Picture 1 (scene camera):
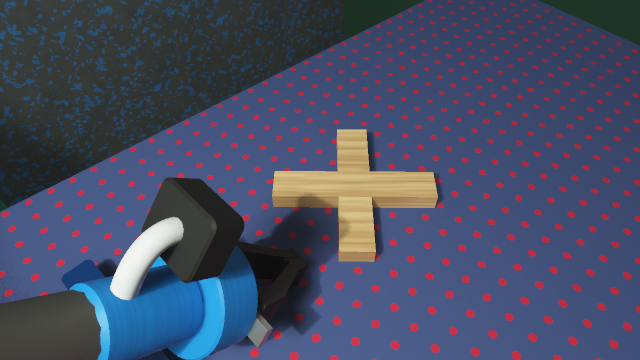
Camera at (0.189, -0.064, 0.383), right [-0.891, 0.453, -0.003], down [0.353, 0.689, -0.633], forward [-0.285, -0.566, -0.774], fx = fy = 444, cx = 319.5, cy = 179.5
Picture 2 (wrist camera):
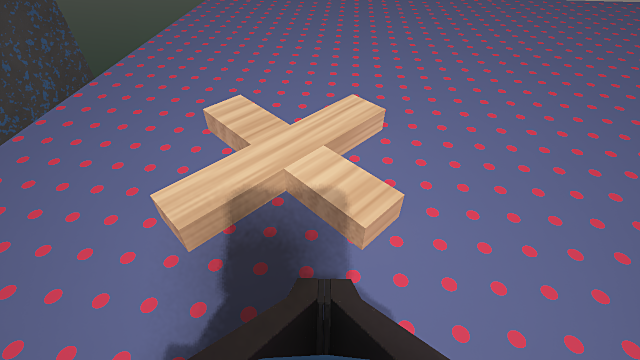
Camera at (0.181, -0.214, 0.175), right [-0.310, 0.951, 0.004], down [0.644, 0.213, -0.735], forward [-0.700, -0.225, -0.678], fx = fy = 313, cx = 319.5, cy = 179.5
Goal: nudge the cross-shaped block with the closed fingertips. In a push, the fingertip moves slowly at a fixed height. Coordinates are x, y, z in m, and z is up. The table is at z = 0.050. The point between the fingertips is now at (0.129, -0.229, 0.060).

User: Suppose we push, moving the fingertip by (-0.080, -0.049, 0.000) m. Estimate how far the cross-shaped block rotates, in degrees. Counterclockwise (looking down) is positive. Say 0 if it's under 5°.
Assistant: 0

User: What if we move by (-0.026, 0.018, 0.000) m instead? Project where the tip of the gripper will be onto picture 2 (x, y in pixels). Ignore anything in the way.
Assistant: (382, 264)
